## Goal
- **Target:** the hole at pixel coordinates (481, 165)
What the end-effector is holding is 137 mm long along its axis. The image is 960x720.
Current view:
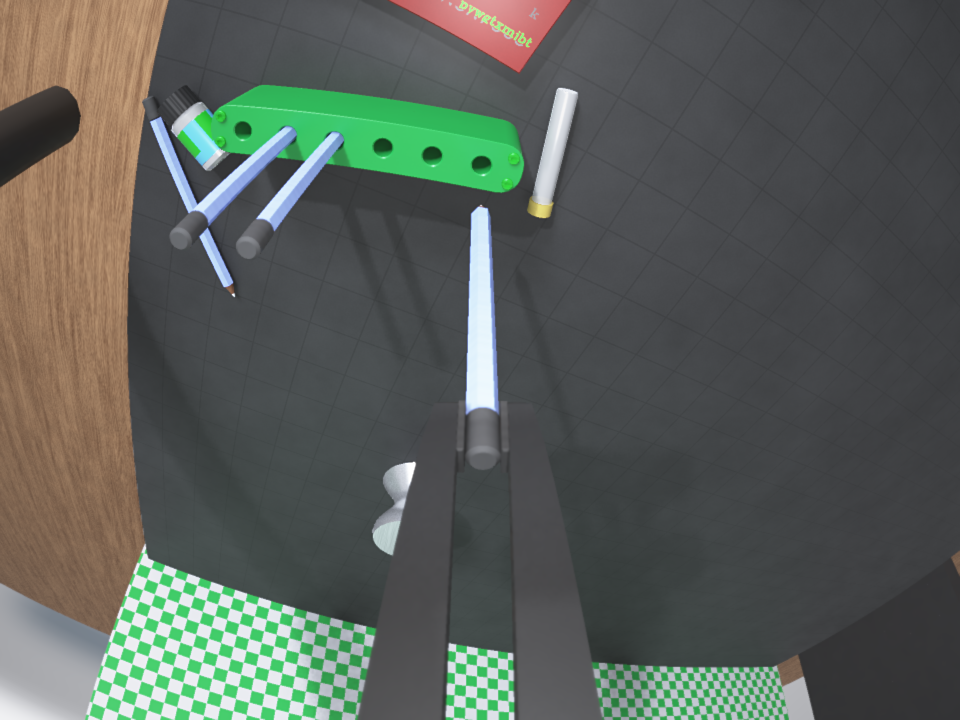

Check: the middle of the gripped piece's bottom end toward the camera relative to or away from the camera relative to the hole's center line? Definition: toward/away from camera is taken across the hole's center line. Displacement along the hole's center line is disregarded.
away

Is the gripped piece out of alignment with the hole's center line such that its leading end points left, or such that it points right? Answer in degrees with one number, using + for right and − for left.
-0.6

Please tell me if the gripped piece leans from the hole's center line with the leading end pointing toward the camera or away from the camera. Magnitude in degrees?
1.0° away

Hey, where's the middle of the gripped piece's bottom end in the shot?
(481, 205)

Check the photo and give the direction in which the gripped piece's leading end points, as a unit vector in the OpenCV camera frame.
[0.00, -0.63, 0.78]

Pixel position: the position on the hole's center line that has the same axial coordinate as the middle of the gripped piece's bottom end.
(481, 179)

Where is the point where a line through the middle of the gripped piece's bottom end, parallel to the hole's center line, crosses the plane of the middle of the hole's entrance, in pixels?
(481, 190)

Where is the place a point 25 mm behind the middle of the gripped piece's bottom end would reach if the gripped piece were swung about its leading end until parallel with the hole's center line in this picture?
(480, 231)
